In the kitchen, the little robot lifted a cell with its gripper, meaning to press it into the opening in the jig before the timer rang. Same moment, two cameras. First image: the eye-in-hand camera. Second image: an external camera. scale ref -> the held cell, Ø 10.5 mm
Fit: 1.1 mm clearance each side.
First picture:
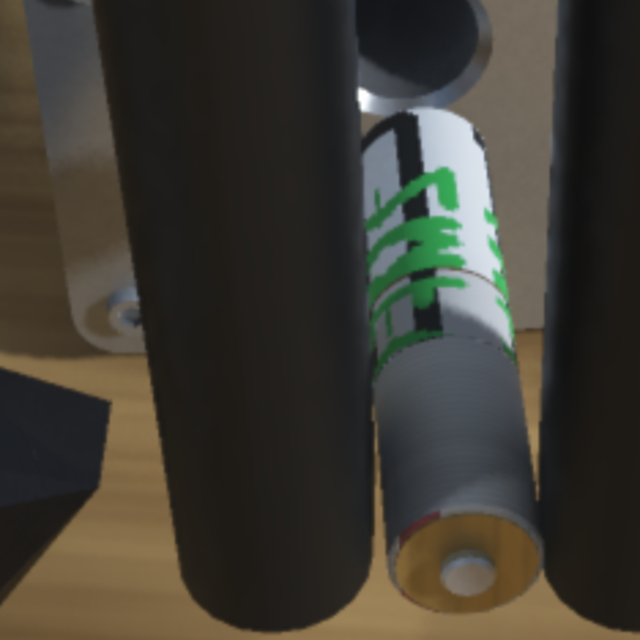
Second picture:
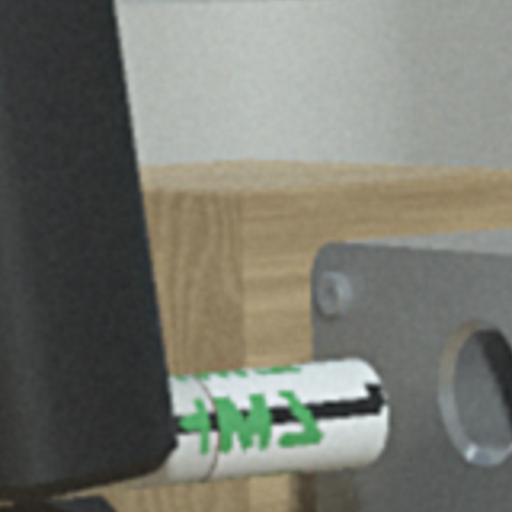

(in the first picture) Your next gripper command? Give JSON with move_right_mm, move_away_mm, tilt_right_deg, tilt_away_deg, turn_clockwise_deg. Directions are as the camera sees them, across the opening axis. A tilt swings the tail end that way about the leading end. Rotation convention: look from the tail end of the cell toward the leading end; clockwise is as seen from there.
{"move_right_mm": -0.2, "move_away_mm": -0.8, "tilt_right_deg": 0, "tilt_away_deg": 0, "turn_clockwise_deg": 0}
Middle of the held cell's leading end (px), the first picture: [420, 159]
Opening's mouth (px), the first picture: [404, 44]
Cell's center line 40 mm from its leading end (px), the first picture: [462, 521]
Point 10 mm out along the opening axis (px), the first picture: [412, 115]
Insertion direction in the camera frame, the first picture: [-0.09, -0.69, 0.71]
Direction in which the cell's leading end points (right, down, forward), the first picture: [-0.08, -0.69, 0.72]
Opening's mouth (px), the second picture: [480, 392]
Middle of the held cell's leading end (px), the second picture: [360, 412]
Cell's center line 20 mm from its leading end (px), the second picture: [187, 429]
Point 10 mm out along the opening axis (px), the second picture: [398, 400]
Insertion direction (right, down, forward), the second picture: [0.84, -0.07, 0.54]
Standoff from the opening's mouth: 15 mm
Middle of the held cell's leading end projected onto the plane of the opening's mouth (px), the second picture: [482, 400]
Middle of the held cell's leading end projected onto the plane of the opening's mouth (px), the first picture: [407, 52]
